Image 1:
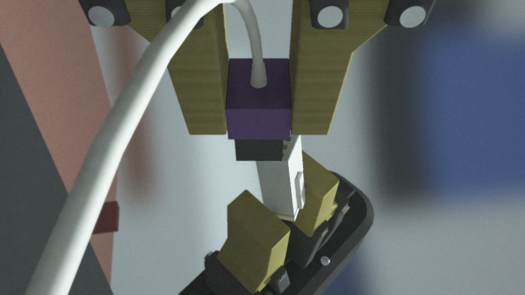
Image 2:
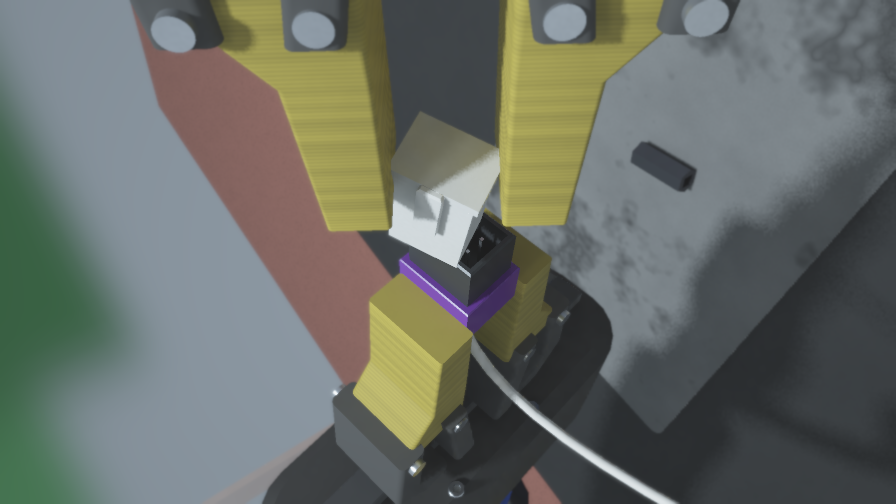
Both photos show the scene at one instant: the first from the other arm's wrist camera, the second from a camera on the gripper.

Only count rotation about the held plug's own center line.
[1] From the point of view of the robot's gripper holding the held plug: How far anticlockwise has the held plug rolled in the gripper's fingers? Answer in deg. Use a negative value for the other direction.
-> -27
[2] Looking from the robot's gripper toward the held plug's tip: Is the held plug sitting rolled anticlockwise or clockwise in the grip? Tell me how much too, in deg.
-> 27 deg clockwise
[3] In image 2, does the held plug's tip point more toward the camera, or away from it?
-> away
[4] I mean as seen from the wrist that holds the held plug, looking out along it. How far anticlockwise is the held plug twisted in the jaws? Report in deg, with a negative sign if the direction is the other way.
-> -27
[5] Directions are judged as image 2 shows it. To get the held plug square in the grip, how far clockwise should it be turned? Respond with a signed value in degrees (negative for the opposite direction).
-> -27
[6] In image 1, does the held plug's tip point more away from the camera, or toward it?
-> toward
